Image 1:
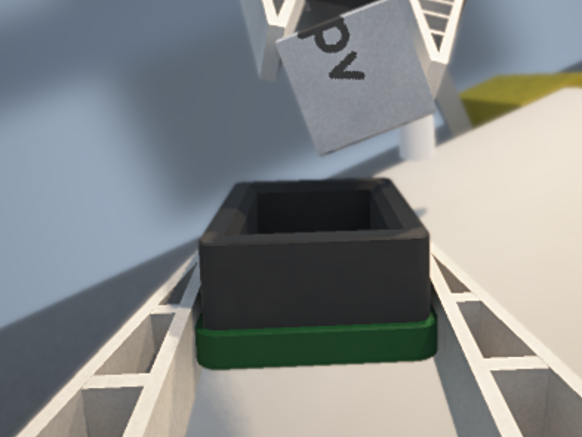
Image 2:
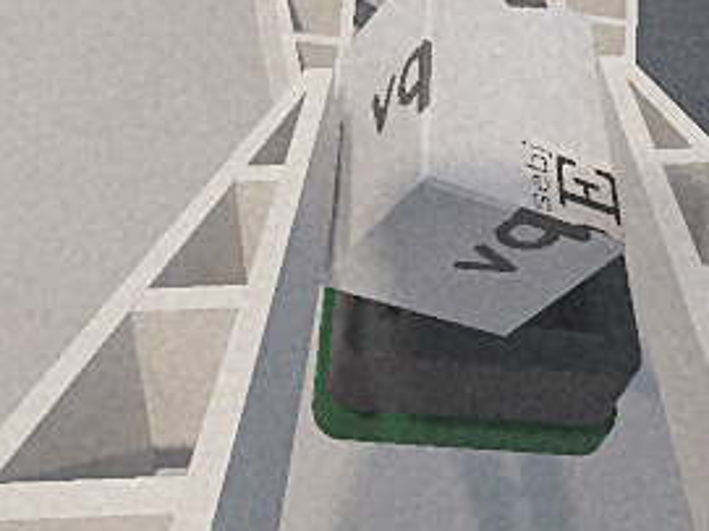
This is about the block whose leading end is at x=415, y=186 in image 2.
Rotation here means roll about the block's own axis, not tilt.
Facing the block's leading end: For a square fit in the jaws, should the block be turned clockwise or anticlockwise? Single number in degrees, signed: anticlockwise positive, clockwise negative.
-2
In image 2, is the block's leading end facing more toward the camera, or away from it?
Away
